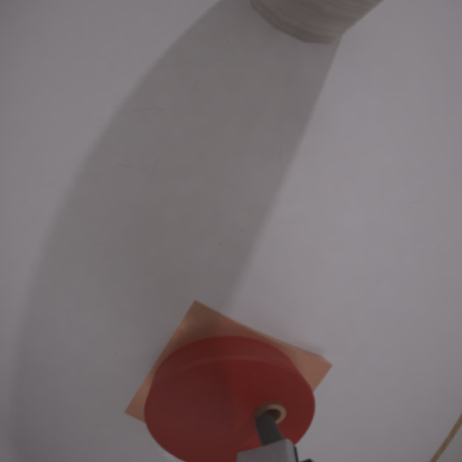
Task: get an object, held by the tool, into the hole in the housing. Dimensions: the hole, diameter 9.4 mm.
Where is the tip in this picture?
(264, 422)

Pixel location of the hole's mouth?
(270, 415)

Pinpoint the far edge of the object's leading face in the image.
(267, 429)

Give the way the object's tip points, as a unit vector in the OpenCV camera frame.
[-0.17, 0.22, 0.96]

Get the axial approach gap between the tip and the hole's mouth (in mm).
2.0 mm

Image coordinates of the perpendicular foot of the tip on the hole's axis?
(272, 418)

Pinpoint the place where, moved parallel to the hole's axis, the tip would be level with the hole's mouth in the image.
(263, 420)

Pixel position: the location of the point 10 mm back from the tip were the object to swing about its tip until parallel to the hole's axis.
(270, 437)

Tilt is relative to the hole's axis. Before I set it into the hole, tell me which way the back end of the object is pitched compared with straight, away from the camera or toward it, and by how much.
Toward the camera by 6°

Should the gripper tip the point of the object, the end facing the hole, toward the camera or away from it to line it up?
Toward the camera

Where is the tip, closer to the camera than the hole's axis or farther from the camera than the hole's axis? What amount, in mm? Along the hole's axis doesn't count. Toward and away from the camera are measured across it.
Farther, 1.4 mm

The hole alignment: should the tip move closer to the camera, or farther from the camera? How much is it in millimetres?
Closer, 1.4 mm

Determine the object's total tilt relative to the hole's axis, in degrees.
6 degrees
